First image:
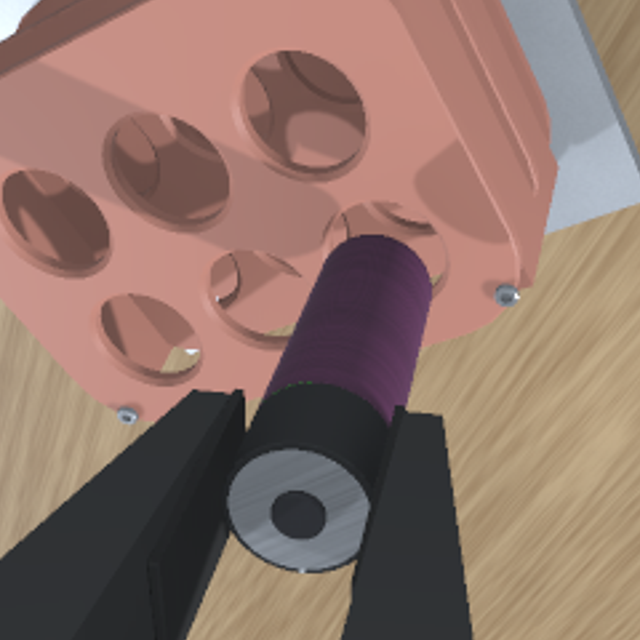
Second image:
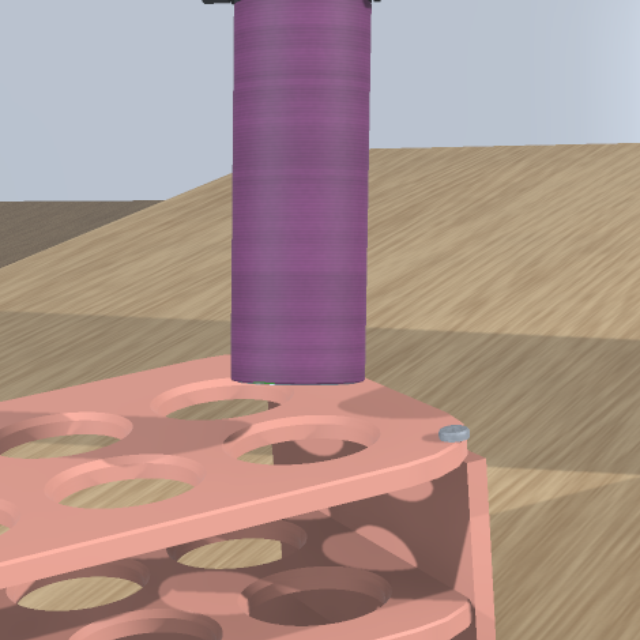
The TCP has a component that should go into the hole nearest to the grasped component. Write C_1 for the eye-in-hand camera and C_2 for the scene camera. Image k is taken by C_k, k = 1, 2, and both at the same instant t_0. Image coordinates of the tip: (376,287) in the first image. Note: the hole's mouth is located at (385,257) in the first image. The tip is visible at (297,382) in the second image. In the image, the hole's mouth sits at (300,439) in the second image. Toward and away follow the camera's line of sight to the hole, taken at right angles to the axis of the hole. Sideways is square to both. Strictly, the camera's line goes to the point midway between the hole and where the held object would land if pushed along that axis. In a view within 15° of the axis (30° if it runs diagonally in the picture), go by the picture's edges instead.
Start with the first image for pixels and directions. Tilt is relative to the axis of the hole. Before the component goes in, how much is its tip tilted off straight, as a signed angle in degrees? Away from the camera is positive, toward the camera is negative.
+14°

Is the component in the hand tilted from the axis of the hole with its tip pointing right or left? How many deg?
1° left

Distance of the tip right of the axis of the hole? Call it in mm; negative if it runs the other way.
0
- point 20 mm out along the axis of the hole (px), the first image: (358,330)
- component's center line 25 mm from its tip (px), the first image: (352,356)
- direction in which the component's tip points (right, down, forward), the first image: [0.06, -0.58, 0.82]
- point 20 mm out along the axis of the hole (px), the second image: (288,298)
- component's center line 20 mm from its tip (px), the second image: (299,234)
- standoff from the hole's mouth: 8 mm
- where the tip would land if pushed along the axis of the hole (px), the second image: (302,439)
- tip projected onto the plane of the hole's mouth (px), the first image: (387,258)
